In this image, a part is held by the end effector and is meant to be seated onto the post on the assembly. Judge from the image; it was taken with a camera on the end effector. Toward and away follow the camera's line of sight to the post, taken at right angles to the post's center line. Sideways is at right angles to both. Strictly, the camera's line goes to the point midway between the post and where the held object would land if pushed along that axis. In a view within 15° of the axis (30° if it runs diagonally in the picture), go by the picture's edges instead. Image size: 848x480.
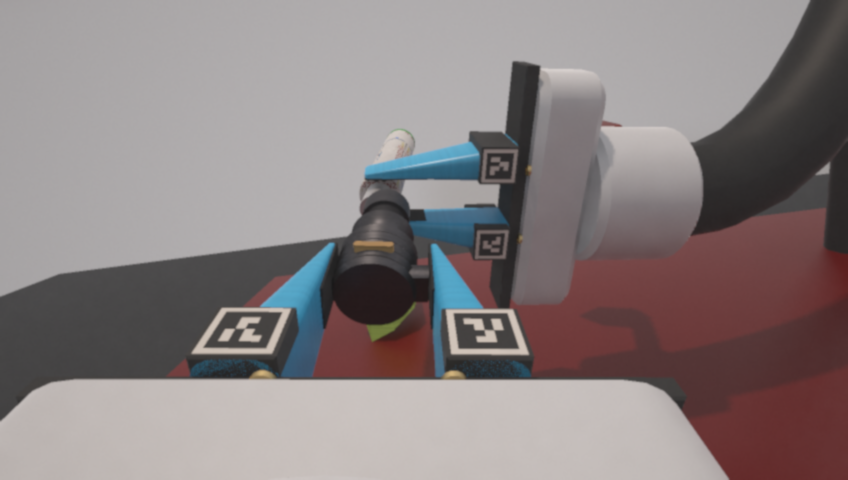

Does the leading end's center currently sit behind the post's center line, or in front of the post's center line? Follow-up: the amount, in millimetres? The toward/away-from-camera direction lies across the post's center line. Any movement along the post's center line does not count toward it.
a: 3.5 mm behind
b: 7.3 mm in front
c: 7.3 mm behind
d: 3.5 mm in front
b
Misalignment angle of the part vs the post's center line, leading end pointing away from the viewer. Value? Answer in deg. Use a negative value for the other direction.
-6
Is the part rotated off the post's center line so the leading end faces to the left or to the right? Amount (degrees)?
4° left
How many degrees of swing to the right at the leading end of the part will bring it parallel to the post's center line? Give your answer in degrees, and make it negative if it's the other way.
4
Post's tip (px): (373, 209)
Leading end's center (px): (387, 209)
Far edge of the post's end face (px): (369, 221)
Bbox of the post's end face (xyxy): [359, 196, 388, 222]
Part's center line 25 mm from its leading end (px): (381, 241)
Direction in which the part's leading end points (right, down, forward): [0.01, -0.54, 0.84]
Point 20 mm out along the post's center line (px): (366, 227)
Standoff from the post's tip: 11.7 mm
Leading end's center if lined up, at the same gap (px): (369, 219)
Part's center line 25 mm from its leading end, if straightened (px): (379, 234)
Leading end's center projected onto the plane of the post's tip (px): (390, 199)
